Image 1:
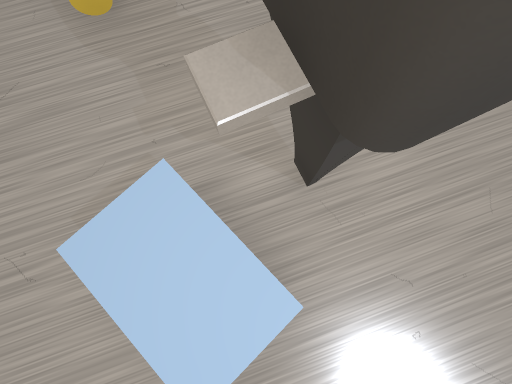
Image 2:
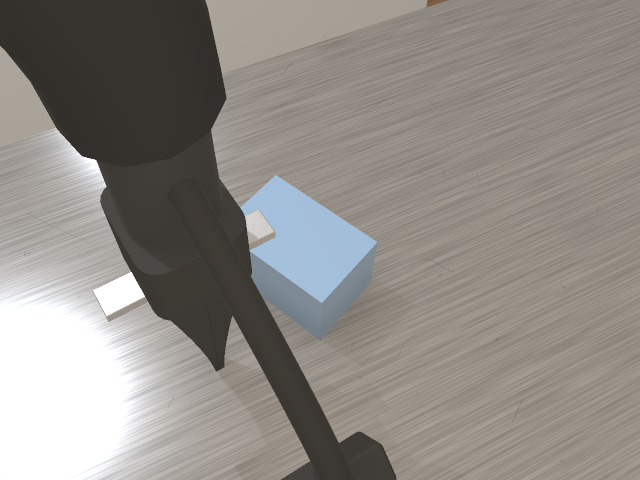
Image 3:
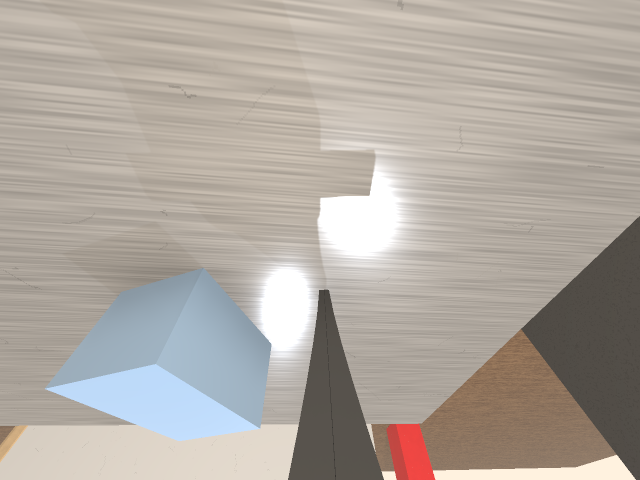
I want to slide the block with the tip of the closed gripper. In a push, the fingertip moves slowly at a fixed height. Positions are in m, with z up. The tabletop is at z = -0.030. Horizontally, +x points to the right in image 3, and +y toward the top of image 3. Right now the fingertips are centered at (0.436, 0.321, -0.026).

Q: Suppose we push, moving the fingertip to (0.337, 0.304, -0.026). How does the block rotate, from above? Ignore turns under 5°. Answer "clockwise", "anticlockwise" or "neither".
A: anticlockwise

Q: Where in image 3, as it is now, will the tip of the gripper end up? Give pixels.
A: (175, 318)

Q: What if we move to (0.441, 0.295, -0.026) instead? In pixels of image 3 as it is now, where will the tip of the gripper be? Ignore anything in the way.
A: (331, 321)

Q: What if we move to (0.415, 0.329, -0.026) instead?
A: (290, 290)
